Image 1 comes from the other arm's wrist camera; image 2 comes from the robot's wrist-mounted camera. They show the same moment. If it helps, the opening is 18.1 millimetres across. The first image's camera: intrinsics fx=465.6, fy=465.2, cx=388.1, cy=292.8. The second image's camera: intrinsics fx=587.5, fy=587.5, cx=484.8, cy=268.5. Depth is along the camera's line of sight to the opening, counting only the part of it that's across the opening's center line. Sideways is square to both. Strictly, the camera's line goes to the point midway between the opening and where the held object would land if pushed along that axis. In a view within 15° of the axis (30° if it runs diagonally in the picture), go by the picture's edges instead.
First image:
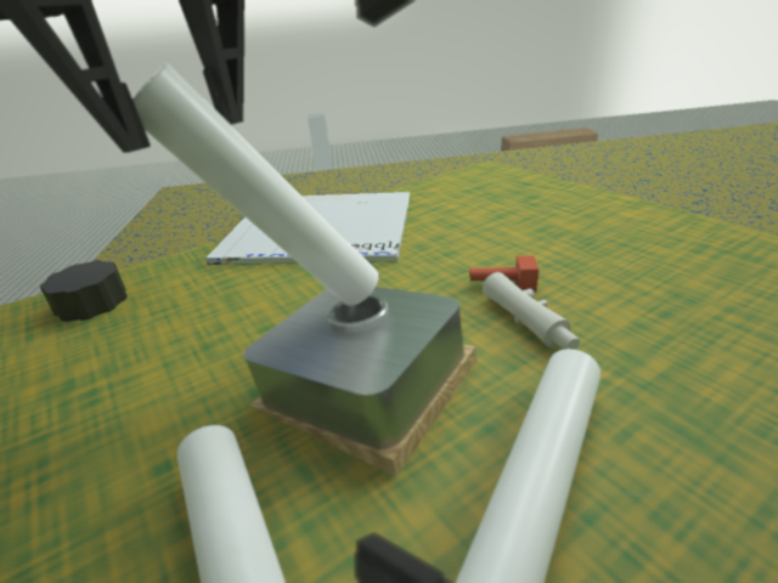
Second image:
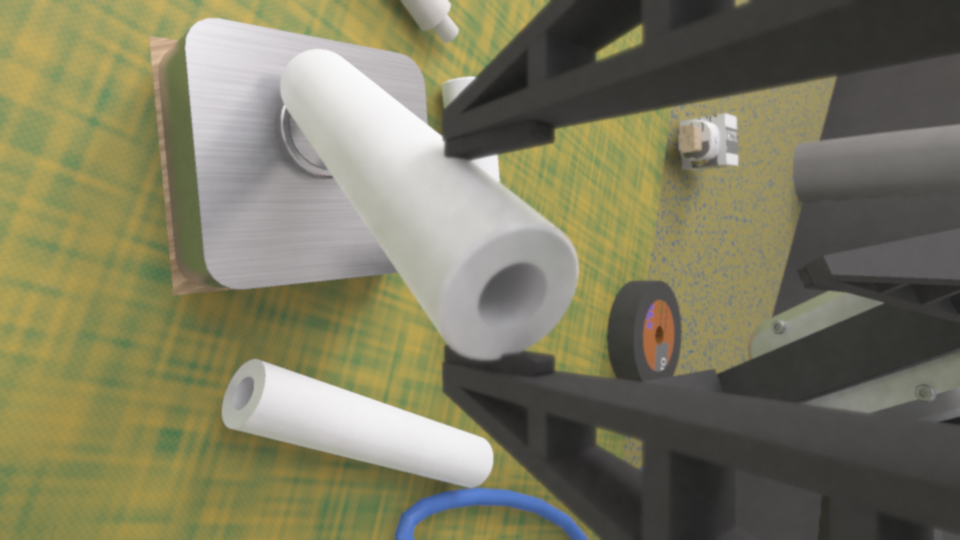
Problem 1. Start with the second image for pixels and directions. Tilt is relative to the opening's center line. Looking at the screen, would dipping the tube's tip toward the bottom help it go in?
Yes

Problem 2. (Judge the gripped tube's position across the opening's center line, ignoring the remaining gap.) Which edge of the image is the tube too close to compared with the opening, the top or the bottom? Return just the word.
top

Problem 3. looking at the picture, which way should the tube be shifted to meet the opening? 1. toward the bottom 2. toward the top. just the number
1

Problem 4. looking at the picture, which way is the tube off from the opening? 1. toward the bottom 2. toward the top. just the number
2

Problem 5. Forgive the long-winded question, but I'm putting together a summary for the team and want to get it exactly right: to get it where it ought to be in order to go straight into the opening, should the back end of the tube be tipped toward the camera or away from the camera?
Away
